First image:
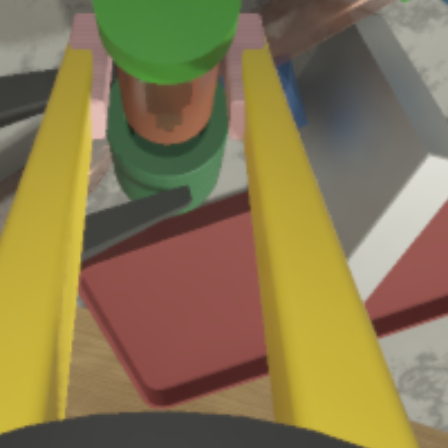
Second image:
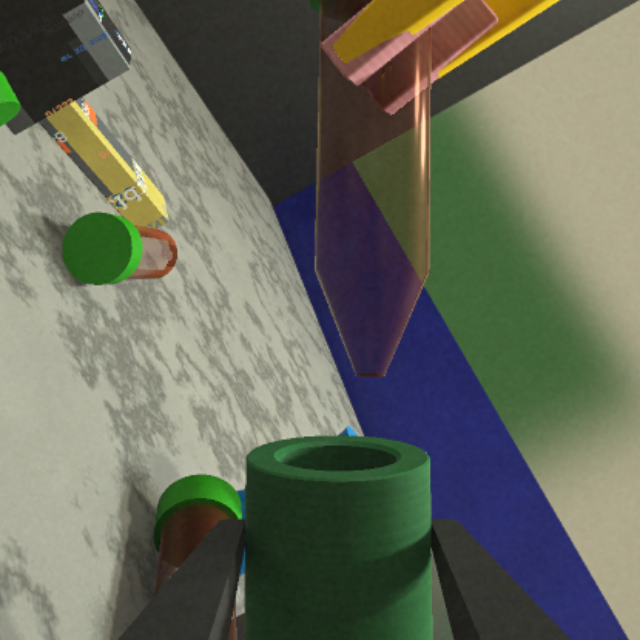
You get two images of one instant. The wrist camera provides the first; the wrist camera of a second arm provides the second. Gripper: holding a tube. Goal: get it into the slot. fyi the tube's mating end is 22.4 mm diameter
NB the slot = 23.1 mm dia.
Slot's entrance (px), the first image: (166, 113)
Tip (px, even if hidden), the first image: (167, 120)
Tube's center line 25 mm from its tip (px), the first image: (167, 92)
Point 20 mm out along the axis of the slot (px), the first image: (166, 90)
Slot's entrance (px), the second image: (337, 454)
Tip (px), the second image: (370, 375)
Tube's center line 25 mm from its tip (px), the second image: (372, 246)
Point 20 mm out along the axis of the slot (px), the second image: (337, 350)
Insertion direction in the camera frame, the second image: [0.00, 1.00, -0.10]
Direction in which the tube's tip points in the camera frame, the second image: [-0.02, 1.00, -0.09]
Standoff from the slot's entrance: 15.4 mm
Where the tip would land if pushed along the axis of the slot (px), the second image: (370, 456)
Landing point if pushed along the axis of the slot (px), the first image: (167, 136)
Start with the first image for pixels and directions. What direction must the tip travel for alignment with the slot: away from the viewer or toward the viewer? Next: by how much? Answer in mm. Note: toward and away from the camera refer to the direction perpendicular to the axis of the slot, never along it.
6.5 mm away
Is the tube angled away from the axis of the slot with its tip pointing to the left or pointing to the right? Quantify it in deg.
0 deg
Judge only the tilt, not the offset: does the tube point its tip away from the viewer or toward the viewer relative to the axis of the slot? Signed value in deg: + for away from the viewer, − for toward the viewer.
1
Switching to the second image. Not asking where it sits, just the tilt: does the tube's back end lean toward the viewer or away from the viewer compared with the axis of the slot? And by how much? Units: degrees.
0 deg
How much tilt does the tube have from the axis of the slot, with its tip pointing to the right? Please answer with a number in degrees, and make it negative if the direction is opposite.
-1
